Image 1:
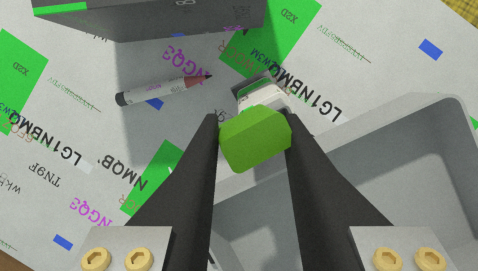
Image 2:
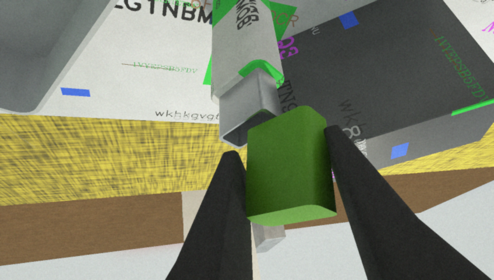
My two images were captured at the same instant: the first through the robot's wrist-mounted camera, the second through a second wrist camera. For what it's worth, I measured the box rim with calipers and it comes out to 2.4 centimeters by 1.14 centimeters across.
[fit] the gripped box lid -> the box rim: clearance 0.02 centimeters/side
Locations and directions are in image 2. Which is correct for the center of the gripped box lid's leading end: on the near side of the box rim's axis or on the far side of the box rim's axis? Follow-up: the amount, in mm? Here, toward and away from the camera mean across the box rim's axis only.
2.5 mm to the near side

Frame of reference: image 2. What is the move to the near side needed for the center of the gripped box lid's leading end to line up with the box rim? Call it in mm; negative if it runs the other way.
-2.5

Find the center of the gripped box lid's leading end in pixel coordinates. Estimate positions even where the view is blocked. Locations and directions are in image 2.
x=285, y=126

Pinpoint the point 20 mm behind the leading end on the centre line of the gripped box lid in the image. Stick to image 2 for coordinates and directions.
x=287, y=179

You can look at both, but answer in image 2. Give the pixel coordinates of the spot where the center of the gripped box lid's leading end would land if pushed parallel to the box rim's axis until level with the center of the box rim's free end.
x=284, y=121

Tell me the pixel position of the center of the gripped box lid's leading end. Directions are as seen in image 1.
x=244, y=127

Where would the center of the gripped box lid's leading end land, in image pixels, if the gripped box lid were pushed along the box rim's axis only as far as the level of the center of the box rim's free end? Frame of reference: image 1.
x=244, y=126

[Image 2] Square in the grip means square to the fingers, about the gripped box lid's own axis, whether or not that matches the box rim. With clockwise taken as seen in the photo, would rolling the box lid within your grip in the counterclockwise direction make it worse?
Yes

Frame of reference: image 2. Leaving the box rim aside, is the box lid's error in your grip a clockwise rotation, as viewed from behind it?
No

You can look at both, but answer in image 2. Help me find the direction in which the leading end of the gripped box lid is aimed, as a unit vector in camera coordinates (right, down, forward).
[0.03, -0.87, 0.49]

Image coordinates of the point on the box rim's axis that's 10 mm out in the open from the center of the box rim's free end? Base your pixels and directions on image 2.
x=251, y=152

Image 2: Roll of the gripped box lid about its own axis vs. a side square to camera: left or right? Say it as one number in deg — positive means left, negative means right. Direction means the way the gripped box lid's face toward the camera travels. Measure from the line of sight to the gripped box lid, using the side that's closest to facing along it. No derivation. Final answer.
36

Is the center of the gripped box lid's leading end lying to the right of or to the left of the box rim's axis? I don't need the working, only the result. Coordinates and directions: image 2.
right

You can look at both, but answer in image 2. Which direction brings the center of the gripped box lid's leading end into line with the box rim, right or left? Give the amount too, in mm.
12.9 mm left

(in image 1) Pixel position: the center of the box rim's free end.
x=271, y=125

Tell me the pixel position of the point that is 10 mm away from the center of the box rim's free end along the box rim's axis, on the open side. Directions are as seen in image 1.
x=273, y=131

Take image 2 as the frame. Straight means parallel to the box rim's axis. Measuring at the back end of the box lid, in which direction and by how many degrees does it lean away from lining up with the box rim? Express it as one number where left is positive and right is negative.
+6°

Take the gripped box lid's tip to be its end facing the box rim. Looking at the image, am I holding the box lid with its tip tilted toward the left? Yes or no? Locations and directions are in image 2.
No

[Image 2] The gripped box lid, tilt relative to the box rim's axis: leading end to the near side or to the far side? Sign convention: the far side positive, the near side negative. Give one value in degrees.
-6

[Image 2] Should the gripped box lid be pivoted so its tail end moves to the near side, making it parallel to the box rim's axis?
yes

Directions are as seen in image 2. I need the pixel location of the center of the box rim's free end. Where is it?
x=250, y=130

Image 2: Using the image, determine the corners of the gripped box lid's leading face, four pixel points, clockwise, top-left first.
x=243, y=131, x=305, y=102, x=329, y=121, x=269, y=145

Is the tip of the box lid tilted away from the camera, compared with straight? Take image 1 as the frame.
Yes
